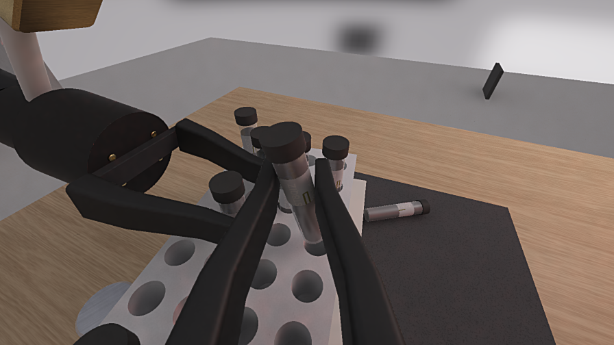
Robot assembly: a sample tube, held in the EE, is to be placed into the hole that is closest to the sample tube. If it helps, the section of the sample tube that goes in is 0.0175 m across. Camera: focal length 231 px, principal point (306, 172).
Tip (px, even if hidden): (314, 233)
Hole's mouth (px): (317, 243)
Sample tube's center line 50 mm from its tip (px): (297, 185)
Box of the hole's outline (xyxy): [303, 231, 331, 256]
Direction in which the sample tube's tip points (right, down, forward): [0.21, 0.72, 0.66]
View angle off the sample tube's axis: 34°
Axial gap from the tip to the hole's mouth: 8 mm
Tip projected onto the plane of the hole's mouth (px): (314, 239)
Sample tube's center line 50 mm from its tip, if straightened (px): (316, 182)
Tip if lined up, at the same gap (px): (317, 237)
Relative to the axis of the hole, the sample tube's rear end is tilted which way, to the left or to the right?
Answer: Left
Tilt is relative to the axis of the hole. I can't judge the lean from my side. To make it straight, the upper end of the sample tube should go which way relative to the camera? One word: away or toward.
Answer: away
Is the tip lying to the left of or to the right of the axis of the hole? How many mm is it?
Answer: Left, 3 mm
